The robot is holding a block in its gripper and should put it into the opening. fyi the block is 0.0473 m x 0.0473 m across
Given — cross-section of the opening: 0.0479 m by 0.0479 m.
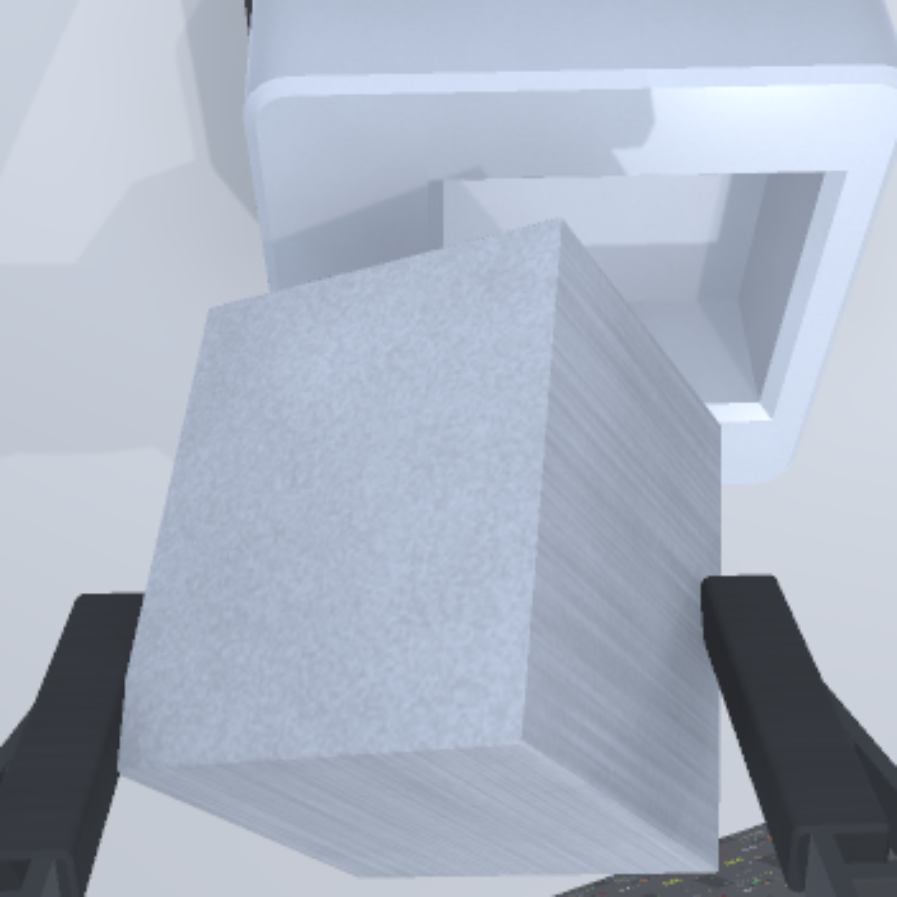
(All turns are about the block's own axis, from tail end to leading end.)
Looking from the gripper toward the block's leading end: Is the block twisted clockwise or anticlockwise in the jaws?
anticlockwise
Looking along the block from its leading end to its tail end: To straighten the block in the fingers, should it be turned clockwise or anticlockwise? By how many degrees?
30° anticlockwise
